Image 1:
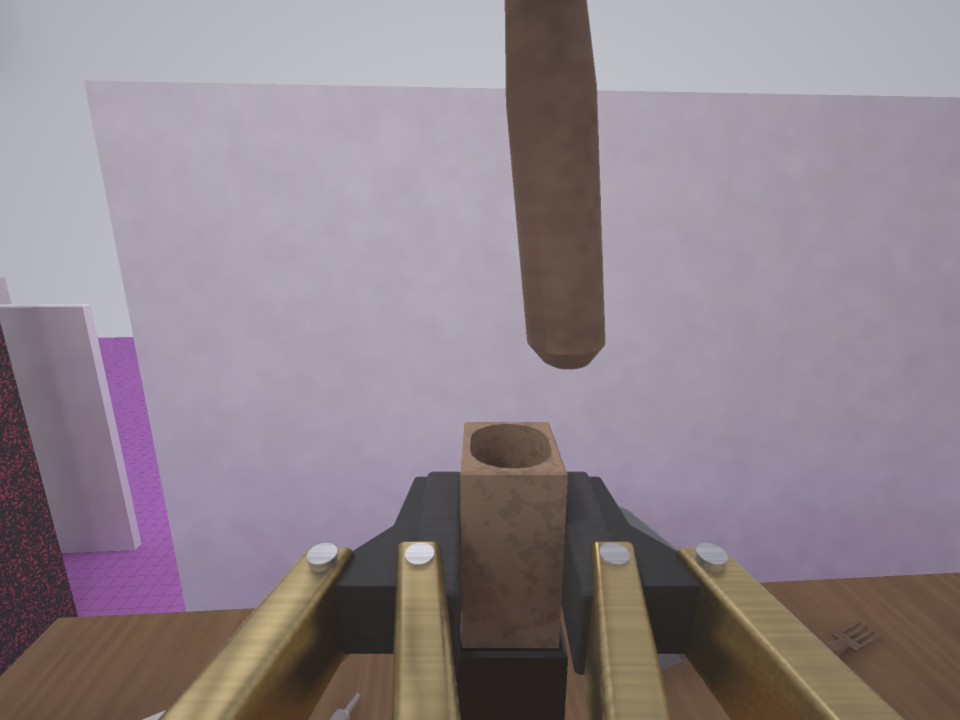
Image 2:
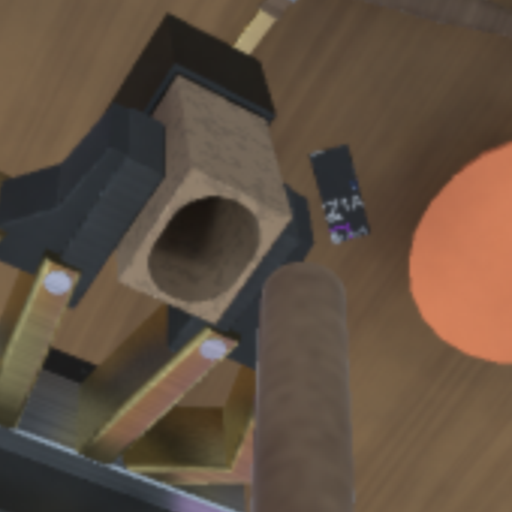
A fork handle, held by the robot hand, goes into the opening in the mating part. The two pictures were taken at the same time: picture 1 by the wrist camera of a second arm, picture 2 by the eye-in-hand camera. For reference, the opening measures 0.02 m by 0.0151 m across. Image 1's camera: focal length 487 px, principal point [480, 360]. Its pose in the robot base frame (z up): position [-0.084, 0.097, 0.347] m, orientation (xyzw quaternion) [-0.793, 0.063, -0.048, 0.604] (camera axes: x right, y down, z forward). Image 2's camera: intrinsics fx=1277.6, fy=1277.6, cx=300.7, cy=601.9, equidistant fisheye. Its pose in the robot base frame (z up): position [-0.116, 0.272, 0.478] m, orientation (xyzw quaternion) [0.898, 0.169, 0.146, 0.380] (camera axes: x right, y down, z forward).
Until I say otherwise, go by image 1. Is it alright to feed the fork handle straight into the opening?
Not yet. Swing the fork handle's tail end 6 degrees right and 5 degrees away from the camera, pivoting on its leading end. Turn it 27 degrees clockwise, as seen from its tail end. Move the fork handle 10.3 mm left and 8.4 mm toward the camera. Then slide it straight in.
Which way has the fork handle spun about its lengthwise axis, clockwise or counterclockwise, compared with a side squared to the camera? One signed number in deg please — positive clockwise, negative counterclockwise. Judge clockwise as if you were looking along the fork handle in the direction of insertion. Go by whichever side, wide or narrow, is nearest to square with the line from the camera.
-36
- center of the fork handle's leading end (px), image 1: [566, 361]
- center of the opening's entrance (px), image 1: [509, 443]
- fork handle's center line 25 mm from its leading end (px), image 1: [558, 230]
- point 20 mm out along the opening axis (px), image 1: [511, 341]
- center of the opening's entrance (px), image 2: [204, 250]
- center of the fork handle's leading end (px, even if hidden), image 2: [301, 295]
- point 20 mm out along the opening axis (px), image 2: [215, 322]
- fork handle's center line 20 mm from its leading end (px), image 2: [301, 376]
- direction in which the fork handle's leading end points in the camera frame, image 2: [0.00, -0.73, 0.68]
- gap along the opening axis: 14.4 mm
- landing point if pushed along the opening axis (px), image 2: [288, 245]
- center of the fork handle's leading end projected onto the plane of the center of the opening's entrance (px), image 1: [562, 429]
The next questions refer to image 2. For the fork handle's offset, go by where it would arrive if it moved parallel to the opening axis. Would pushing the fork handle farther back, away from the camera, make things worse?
Yes
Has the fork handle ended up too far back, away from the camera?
Yes
